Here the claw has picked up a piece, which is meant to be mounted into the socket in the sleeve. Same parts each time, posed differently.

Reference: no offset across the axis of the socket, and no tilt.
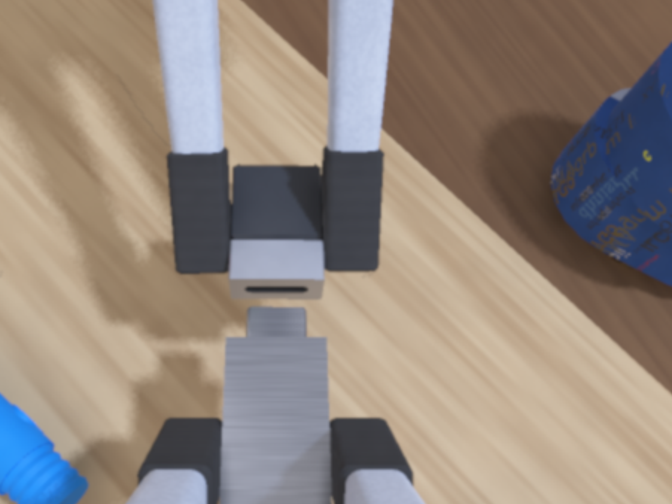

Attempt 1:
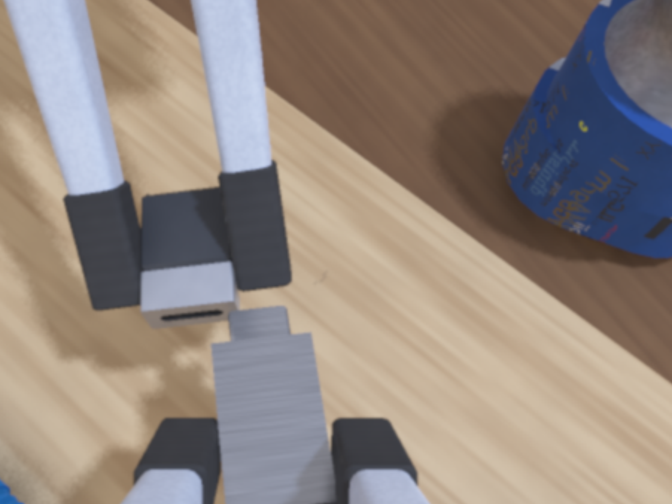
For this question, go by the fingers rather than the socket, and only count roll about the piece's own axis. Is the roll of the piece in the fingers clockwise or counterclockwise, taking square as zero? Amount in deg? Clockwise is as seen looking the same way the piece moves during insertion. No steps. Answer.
0°
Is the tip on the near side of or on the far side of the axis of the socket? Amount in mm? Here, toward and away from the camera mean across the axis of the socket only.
near side, 2.5 mm
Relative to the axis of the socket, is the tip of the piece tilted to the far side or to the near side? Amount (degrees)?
far side, 1°
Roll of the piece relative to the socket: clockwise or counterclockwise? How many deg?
clockwise, 6°
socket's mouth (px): (191, 315)
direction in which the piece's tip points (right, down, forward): [-0.13, -0.91, 0.39]

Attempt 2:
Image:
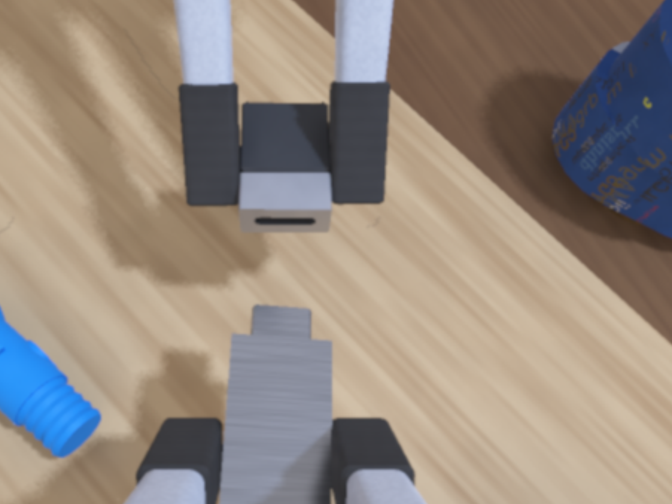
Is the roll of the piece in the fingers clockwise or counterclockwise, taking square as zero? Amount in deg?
clockwise, 5°
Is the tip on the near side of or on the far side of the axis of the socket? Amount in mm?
far side, 1.3 mm
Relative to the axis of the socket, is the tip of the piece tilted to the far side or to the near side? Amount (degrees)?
0°
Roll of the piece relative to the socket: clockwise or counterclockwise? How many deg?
clockwise, 5°
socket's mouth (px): (285, 221)
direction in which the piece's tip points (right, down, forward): [0.04, -0.93, 0.37]

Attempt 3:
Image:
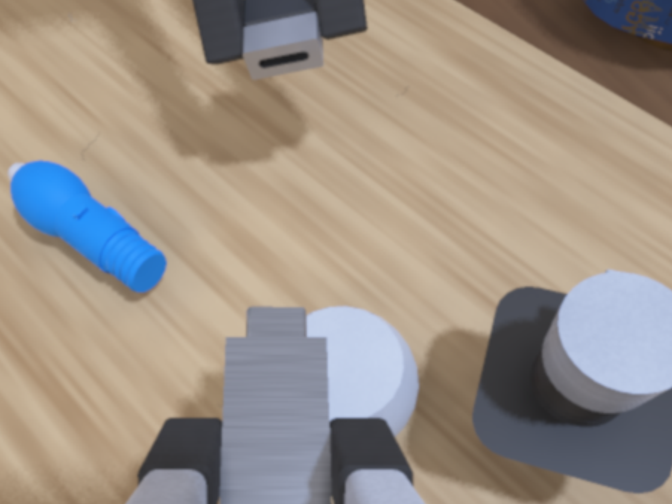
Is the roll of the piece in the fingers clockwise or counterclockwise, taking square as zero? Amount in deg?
0°
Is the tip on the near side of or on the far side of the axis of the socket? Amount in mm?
near side, 3.5 mm
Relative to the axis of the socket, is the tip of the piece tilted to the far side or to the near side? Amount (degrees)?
0°
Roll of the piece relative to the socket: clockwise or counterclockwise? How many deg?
clockwise, 15°
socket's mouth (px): (283, 59)
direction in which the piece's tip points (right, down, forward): [0.00, -0.92, 0.39]

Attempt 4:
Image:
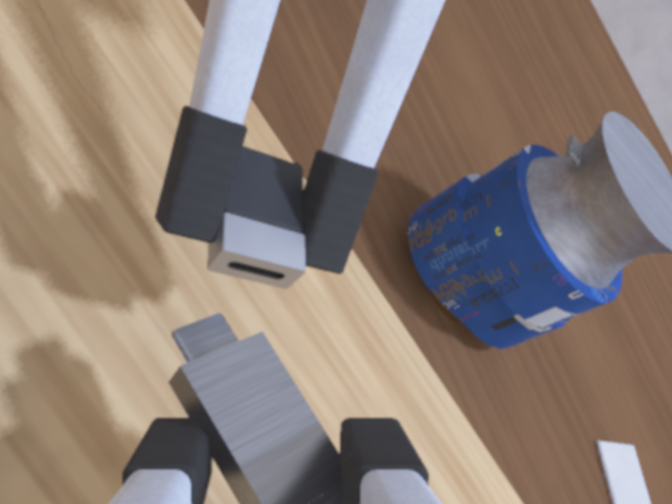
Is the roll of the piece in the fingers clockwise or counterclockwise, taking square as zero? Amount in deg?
clockwise, 30°
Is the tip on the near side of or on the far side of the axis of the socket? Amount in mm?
near side, 3.2 mm
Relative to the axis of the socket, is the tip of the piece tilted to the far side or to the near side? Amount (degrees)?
near side, 7°
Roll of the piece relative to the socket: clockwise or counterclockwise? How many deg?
0°
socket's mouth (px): (256, 270)
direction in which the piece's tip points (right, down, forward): [-0.53, -0.83, 0.20]

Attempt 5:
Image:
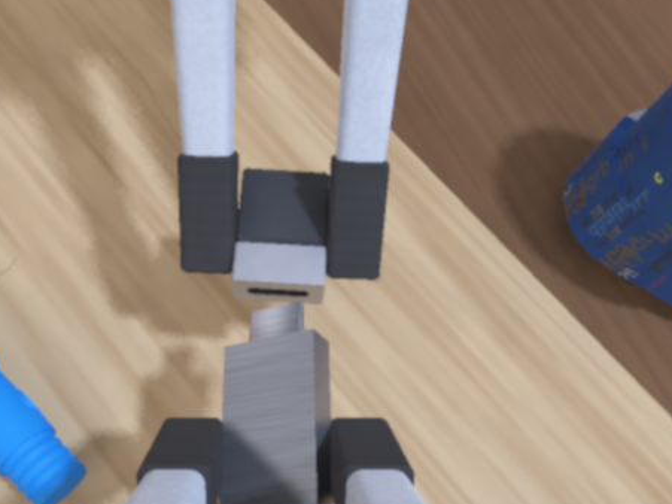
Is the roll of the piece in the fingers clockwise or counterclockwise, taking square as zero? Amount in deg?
counterclockwise, 28°
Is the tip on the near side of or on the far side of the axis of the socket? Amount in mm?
near side, 2.4 mm
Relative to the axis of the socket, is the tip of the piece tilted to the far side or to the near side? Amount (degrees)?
0°
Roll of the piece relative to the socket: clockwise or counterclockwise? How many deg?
counterclockwise, 28°
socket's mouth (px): (278, 292)
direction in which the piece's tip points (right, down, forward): [0.00, -0.92, 0.39]

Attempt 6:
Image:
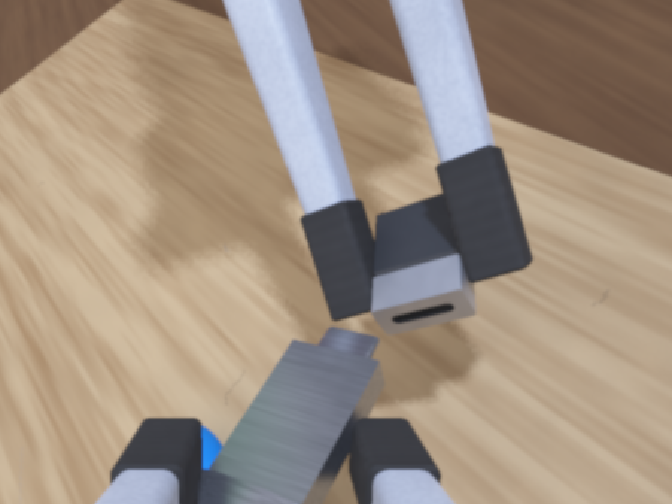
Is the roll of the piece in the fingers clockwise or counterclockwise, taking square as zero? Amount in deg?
counterclockwise, 17°
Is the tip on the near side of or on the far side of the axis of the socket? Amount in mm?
far side, 3.7 mm
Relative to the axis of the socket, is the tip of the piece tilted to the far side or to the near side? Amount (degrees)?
far side, 4°
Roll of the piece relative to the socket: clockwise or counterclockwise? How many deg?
clockwise, 15°
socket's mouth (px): (422, 313)
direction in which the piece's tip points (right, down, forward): [0.48, -0.72, 0.51]

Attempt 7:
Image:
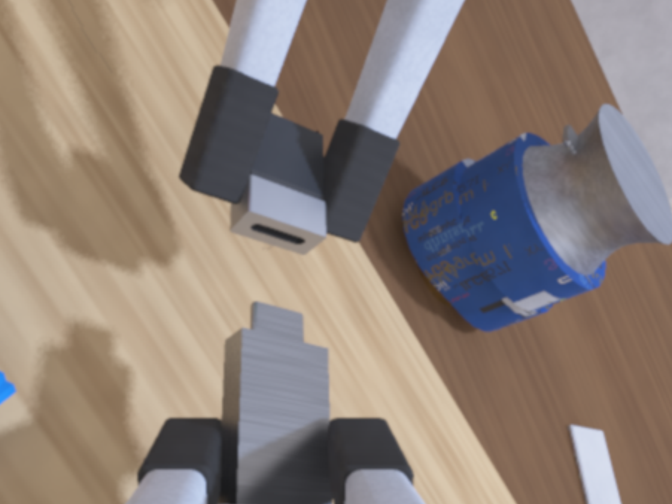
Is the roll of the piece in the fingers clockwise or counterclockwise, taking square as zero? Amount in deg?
clockwise, 31°
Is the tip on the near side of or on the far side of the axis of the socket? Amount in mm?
far side, 0.2 mm
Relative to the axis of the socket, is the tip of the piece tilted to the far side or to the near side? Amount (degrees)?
0°
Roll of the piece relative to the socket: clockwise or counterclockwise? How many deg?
0°
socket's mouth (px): (278, 234)
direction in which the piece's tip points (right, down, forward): [0.00, -0.92, 0.39]
